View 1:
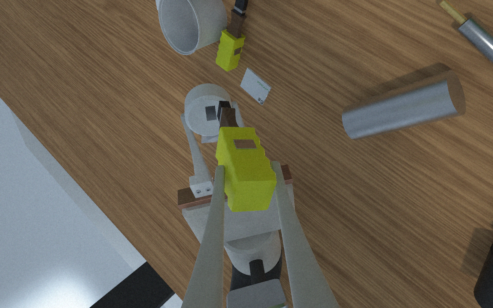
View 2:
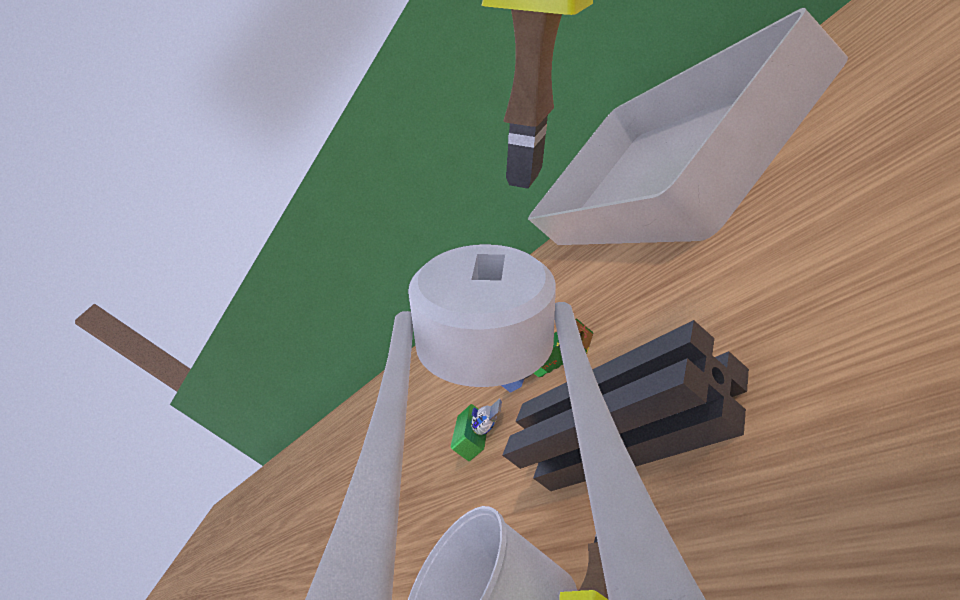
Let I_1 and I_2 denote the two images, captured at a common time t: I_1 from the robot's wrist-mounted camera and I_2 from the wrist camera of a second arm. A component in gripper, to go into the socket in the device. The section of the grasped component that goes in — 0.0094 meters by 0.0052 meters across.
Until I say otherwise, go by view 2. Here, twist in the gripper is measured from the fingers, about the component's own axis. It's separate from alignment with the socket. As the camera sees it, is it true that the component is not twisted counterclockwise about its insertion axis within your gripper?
Yes

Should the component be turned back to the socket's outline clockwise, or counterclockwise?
counterclockwise

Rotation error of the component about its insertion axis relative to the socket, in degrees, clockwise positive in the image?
+14

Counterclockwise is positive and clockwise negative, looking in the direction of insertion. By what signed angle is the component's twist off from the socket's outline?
-14°

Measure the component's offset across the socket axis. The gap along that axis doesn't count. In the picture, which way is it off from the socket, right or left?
right

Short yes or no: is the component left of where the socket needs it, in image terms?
No

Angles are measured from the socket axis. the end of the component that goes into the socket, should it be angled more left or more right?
right

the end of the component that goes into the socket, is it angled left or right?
left

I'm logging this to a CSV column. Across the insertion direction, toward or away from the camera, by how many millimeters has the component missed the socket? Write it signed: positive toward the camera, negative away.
-12

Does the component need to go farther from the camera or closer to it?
Closer to the camera, by 12 mm.

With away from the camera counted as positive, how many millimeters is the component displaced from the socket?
12 mm
